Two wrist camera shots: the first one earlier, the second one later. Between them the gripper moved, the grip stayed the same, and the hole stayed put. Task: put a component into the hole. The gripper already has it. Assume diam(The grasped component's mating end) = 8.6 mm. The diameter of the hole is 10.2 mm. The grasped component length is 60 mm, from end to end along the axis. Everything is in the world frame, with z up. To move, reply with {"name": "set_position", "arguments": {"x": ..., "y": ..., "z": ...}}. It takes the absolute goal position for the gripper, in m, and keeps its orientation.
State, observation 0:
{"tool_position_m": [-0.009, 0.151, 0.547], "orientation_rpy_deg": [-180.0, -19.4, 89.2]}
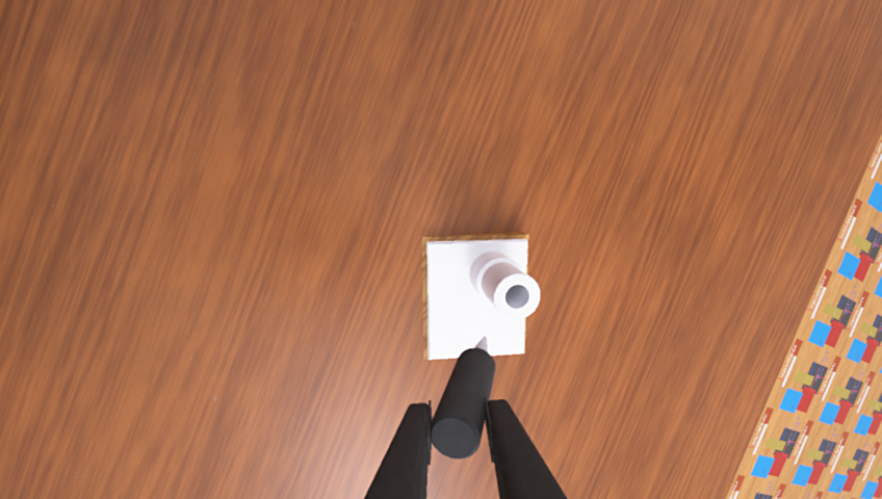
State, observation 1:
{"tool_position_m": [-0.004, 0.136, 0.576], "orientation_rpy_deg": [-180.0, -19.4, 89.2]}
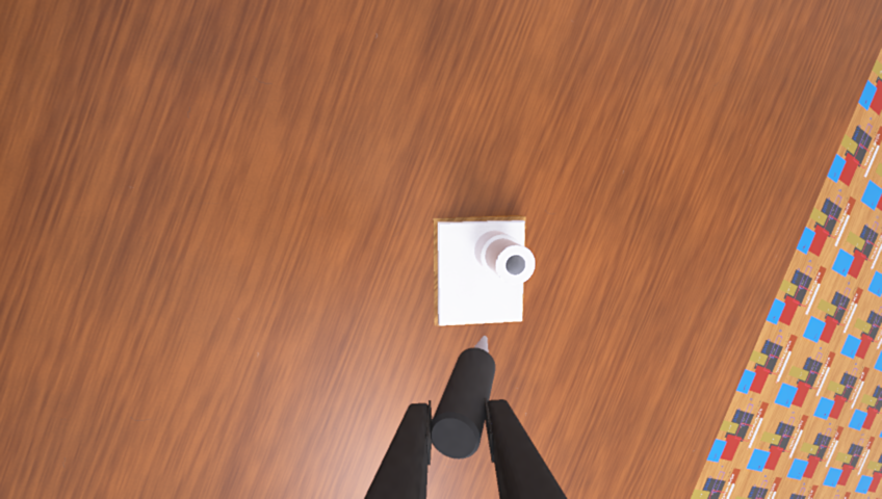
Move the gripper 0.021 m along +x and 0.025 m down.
{"name": "set_position", "arguments": {"x": 0.017, "y": 0.136, "z": 0.551}}
